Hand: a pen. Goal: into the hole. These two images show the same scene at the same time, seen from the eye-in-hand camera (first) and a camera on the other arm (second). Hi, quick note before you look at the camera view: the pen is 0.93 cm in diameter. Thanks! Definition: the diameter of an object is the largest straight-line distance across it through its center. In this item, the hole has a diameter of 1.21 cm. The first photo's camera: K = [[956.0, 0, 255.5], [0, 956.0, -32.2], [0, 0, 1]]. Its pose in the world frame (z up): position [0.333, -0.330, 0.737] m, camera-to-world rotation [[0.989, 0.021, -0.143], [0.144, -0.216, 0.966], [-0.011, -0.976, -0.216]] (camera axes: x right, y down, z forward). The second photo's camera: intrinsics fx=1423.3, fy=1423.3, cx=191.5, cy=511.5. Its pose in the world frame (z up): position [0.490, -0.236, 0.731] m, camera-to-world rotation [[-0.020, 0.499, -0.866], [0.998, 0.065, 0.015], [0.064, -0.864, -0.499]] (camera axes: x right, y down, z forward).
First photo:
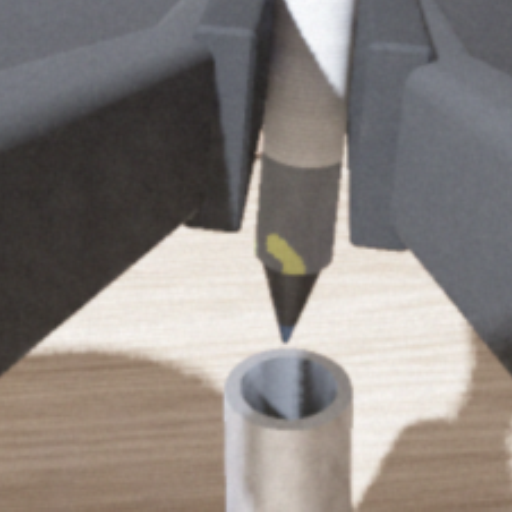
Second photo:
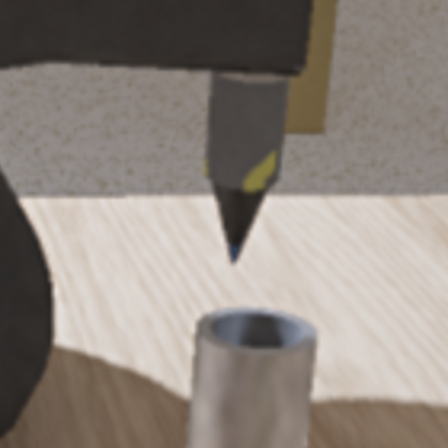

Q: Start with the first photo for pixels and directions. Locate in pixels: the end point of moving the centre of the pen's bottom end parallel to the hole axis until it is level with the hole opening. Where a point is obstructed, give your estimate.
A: [285, 406]

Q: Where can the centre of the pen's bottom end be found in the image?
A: [285, 341]

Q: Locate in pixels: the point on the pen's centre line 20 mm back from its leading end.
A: [299, 185]

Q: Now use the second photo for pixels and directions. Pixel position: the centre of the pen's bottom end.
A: [233, 263]

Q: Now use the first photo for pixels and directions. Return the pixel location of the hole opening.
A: [288, 386]

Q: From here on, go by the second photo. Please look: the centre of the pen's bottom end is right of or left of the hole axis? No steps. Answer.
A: left

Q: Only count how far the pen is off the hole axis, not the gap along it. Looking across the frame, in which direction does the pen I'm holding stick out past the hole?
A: To the left.

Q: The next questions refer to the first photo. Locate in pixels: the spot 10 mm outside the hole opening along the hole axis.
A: [288, 313]

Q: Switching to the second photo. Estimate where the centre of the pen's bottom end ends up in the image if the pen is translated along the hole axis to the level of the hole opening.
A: [228, 328]

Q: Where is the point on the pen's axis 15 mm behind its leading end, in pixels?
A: [244, 147]

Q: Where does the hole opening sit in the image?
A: [257, 329]

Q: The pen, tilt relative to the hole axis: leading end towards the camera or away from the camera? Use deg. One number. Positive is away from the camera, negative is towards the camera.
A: 4.9

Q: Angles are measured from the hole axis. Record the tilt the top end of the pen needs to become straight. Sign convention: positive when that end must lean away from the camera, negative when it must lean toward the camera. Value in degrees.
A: 4.9°

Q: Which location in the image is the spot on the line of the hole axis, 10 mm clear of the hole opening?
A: [264, 255]

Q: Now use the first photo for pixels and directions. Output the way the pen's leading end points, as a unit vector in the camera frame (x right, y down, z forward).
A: [-0.07, 0.97, 0.22]

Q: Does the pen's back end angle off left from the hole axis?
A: no

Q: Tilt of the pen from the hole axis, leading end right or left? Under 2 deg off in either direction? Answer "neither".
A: left
